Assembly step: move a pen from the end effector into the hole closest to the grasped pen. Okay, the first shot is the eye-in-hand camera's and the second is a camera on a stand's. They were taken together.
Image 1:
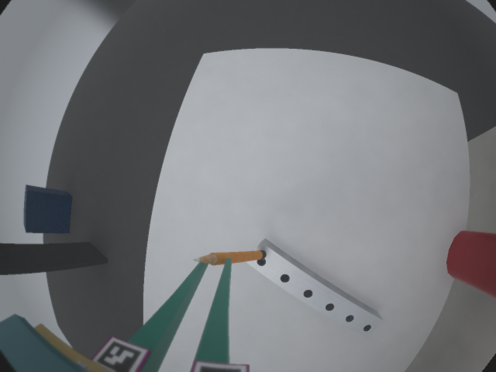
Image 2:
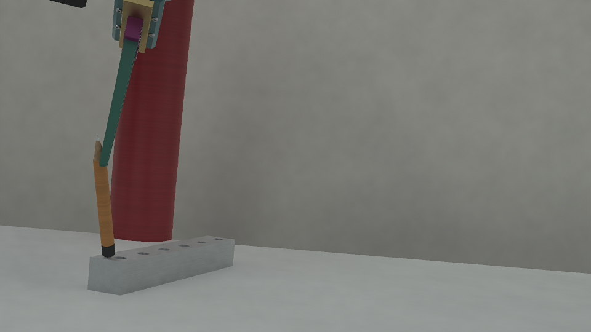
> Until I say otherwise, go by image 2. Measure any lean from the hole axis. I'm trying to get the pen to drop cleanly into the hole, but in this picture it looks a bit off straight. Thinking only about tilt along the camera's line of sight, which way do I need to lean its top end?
Away from the camera
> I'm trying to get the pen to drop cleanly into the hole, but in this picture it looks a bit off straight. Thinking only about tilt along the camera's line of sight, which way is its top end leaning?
Toward the camera
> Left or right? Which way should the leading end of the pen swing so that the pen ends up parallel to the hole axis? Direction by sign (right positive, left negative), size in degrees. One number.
-8.4
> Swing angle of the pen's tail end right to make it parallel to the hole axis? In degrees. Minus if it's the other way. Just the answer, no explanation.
8.4
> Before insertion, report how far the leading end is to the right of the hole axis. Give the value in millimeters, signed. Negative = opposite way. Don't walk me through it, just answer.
-8.9
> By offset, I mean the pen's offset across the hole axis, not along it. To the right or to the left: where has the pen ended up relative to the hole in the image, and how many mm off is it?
To the left, 8.9 mm
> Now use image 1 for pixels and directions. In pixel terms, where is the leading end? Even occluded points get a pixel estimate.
x=262, y=254
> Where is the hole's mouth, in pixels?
x=261, y=261
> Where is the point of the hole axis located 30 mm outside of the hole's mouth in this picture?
x=254, y=269
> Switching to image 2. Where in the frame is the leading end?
x=108, y=255
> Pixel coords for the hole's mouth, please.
x=120, y=257
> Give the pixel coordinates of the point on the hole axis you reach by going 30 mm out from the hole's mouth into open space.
x=123, y=220
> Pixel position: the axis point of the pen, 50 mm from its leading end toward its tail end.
x=103, y=196
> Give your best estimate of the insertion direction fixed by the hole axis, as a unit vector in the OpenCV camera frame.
[-0.08, 1.00, 0.04]
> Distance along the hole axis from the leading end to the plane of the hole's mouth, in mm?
1.4 mm
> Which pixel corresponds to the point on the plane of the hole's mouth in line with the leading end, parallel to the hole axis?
x=108, y=256
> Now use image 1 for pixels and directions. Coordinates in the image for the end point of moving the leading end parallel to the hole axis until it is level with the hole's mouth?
x=263, y=254
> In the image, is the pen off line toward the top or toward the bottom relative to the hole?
Toward the top
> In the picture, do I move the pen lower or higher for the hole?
Move it lower in the picture.
